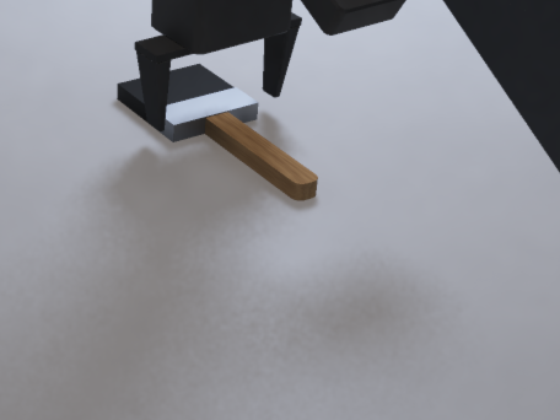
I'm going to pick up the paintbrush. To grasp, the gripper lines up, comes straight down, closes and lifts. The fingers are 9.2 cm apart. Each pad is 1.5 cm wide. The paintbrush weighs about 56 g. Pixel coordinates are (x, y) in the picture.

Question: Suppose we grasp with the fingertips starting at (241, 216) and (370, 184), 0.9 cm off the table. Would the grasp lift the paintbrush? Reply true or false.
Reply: false
